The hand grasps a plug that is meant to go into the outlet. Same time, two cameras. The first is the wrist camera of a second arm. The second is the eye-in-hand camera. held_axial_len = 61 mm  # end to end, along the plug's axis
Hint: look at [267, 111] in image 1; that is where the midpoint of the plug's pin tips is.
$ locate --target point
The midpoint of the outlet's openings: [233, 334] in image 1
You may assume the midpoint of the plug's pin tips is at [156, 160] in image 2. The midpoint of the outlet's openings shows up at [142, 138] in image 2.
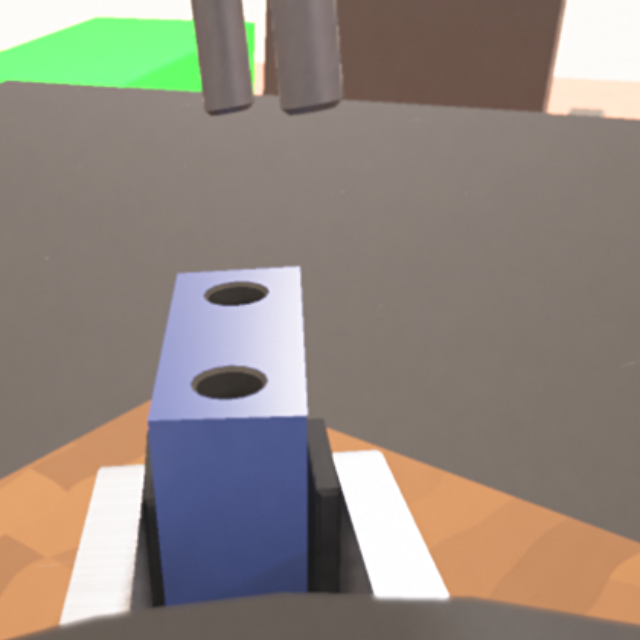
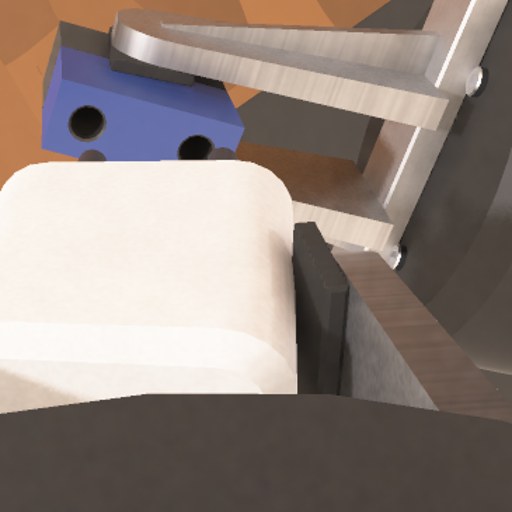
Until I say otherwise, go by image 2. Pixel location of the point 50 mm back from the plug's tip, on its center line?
[109, 354]
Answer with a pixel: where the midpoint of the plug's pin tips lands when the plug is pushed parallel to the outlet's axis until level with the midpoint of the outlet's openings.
[146, 118]
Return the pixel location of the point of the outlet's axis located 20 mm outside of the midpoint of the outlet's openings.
[152, 186]
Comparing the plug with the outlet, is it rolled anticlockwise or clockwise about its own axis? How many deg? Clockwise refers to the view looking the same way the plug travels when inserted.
anticlockwise, 21°
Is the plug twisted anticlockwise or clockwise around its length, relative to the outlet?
anticlockwise
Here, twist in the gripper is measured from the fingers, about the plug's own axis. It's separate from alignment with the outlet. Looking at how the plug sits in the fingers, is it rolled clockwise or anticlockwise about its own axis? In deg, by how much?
0°
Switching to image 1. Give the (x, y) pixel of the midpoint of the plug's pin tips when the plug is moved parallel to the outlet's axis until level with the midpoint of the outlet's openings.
[271, 330]
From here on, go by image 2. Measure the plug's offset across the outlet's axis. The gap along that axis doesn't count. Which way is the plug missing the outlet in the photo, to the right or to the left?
It's missing it to the right.
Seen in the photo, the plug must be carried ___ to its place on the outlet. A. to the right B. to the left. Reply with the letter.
B
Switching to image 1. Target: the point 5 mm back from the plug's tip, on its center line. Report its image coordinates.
[259, 41]
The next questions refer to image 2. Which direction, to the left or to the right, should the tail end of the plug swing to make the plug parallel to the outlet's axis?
right
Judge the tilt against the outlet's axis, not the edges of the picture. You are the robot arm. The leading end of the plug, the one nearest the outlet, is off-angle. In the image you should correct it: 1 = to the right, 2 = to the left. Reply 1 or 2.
2
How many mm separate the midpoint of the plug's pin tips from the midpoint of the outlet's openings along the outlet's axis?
18 mm
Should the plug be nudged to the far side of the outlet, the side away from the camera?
Yes
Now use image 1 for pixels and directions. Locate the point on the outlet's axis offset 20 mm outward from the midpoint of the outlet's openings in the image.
[222, 94]
